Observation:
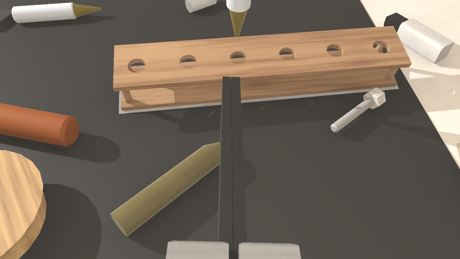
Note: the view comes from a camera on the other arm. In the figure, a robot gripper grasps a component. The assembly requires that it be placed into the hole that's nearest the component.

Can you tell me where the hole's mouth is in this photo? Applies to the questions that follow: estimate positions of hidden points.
(238, 57)

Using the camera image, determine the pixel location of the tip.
(237, 36)

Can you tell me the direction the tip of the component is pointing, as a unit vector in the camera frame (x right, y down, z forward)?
[-0.02, 0.56, 0.82]

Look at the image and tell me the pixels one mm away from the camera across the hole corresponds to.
1.1

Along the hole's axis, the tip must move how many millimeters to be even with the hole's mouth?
20.1 mm

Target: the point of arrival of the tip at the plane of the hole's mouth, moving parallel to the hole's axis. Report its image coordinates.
(235, 57)

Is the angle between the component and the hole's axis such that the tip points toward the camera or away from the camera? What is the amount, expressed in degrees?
toward, 4°
